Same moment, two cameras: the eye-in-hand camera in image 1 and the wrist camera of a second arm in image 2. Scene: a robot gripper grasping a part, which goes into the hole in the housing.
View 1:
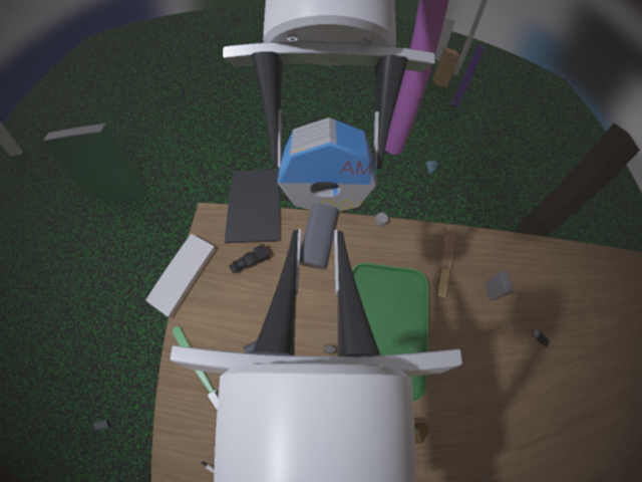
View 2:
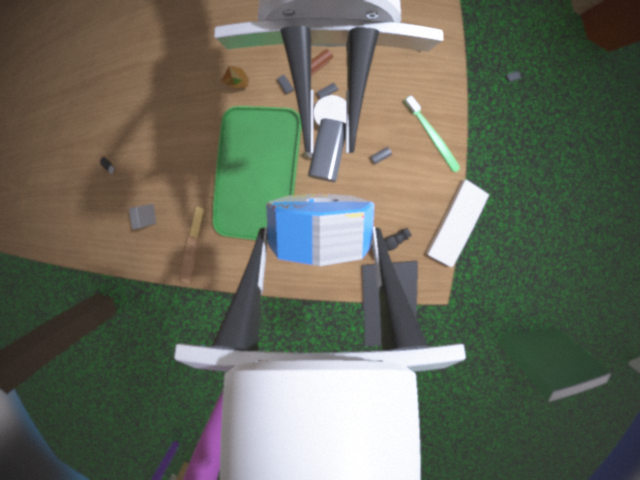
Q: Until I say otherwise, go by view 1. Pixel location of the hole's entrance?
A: (325,189)
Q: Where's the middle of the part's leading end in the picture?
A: (325,208)
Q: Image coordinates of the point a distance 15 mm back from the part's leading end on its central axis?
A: (318,238)
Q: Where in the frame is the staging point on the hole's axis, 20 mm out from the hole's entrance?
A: (325,223)
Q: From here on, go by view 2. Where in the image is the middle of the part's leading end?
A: (321,178)
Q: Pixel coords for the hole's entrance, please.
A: (322,199)
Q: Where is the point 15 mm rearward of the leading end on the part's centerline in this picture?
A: (328,147)
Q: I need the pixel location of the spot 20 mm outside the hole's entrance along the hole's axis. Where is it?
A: (322,154)
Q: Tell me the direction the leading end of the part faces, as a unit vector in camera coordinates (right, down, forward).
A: [-0.21, 0.98, 0.02]
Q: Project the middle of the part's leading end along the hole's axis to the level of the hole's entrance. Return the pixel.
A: (321,198)
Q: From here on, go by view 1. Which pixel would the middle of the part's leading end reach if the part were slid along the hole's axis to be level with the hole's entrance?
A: (325,193)
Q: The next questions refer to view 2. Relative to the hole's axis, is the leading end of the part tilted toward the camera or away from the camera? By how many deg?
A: 17 degrees toward
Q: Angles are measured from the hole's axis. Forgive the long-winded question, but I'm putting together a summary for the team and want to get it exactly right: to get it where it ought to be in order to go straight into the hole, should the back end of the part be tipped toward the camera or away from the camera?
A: Toward
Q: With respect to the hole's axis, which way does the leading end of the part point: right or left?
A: Left
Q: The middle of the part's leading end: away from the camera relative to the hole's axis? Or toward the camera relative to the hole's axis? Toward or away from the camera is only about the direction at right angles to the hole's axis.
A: Away
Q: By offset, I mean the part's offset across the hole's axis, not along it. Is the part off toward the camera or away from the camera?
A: away from the camera
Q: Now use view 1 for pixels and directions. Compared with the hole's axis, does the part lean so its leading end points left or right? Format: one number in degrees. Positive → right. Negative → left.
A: 13
